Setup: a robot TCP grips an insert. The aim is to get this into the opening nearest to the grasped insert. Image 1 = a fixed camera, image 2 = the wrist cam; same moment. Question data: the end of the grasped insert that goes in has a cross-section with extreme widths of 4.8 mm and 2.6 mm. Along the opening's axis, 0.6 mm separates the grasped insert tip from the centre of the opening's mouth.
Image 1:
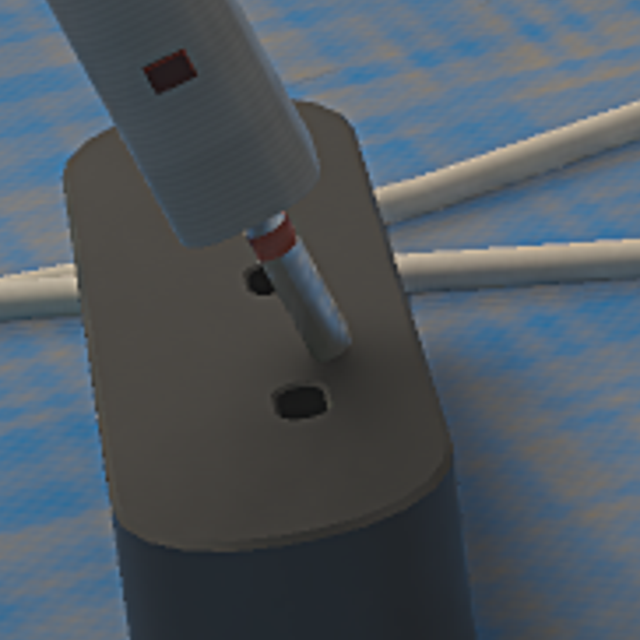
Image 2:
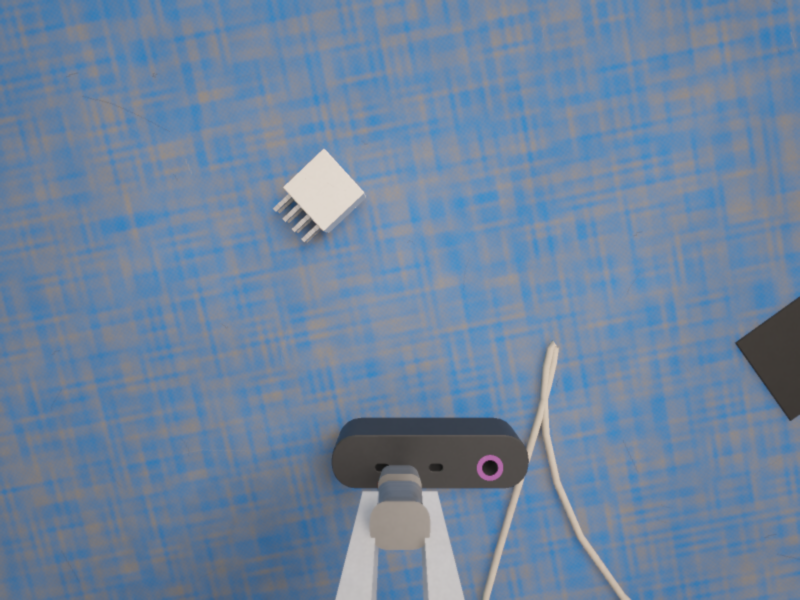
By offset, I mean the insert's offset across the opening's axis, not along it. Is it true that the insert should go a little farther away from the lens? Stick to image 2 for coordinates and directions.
No
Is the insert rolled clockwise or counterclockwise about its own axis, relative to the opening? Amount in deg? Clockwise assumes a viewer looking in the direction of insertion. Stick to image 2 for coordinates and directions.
0°
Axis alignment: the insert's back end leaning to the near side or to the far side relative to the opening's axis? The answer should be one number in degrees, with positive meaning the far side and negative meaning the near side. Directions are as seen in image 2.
-19
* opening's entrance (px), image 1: [301, 399]
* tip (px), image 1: [330, 343]
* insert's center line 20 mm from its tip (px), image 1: [189, 83]
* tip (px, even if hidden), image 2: [399, 475]
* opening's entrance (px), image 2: [381, 467]
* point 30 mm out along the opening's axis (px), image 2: [377, 514]
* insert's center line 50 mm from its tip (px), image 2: [399, 503]
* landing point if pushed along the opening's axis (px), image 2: [399, 474]
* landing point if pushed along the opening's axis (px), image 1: [331, 351]
